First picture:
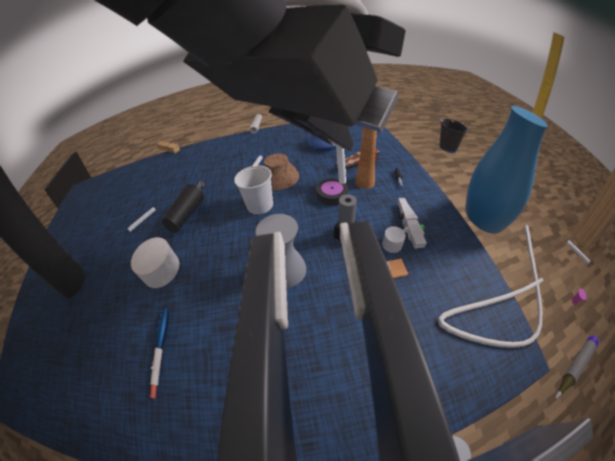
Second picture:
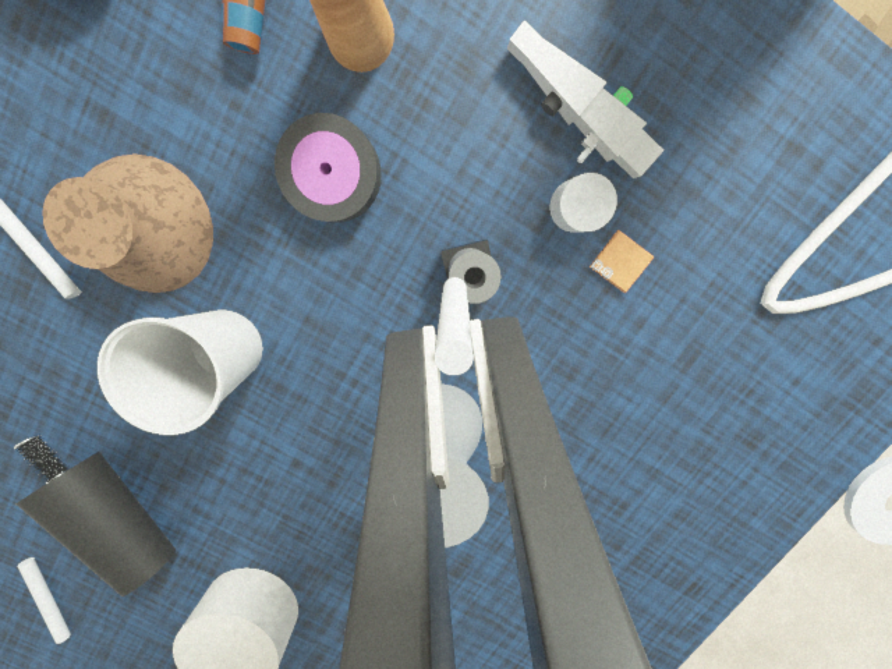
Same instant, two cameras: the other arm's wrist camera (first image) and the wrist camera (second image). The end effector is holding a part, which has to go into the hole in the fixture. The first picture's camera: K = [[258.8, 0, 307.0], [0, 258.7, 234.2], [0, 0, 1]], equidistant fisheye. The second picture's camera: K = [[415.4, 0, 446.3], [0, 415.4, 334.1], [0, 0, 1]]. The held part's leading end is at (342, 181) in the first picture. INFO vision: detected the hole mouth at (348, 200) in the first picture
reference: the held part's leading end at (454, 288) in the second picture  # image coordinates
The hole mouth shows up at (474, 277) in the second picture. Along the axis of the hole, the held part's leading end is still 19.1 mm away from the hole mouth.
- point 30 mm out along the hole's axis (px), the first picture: (349, 174)
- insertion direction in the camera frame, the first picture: [0.06, 0.65, 0.75]
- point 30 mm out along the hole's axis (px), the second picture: (482, 289)
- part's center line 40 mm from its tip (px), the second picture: (454, 338)
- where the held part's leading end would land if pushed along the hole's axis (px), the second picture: (453, 281)
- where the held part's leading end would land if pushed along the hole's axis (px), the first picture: (341, 197)

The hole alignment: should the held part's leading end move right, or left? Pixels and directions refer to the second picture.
right

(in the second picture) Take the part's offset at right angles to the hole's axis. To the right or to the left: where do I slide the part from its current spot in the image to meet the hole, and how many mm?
To the right, 6.7 mm

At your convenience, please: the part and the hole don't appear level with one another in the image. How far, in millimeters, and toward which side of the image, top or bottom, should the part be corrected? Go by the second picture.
Toward the top, 1.2 mm

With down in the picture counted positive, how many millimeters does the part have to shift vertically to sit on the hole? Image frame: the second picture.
-1.2 mm

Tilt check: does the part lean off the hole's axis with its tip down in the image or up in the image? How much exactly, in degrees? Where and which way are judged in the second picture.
up, 6°

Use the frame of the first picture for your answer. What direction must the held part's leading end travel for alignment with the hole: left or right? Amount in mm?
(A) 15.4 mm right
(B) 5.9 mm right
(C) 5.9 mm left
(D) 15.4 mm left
B

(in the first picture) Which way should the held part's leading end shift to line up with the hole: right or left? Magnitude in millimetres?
right, 5.9 mm
